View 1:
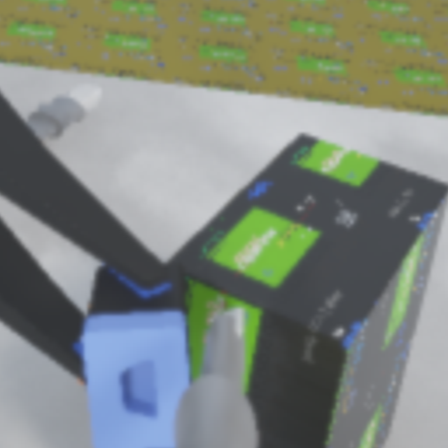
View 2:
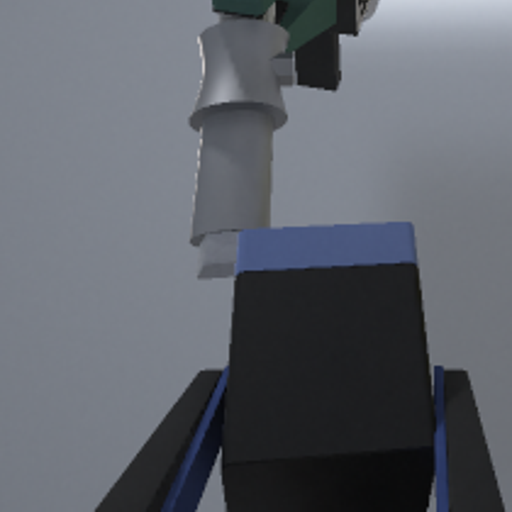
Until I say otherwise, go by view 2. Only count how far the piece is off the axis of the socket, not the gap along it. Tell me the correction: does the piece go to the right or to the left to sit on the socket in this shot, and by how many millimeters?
To the right, 15.2 millimeters
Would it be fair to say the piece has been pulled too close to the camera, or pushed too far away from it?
pushed
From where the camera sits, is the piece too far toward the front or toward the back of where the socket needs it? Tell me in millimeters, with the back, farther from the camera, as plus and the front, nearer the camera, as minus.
+18.0 mm
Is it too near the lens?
No
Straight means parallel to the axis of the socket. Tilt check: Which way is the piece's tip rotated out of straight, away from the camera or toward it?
The tip is rotated 6.5° away from the camera.
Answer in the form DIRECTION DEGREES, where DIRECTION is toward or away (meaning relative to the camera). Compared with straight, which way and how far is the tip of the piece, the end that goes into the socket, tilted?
away 6.5
